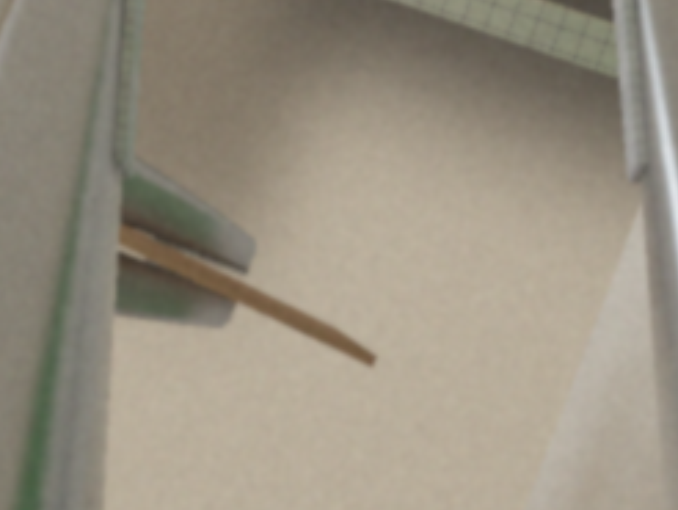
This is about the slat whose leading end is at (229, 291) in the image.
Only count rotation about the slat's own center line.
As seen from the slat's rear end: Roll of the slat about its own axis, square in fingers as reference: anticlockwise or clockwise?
Anticlockwise
